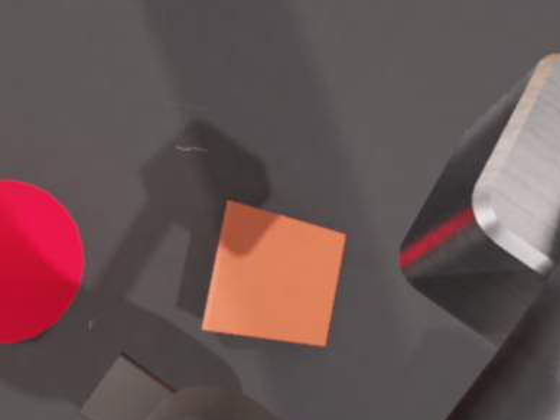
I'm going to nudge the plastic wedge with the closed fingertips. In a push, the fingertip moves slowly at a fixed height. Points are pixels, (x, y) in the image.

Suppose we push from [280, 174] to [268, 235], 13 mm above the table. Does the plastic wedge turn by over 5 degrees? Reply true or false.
false
